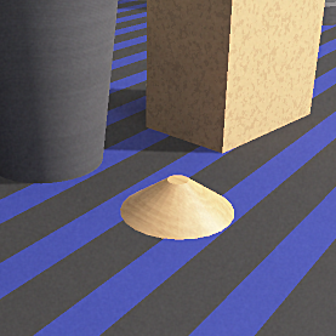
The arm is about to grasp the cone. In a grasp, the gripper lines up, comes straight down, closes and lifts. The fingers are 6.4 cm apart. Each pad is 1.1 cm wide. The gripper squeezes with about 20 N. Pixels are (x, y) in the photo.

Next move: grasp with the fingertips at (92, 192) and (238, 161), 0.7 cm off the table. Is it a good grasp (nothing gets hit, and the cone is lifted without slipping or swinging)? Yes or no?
No
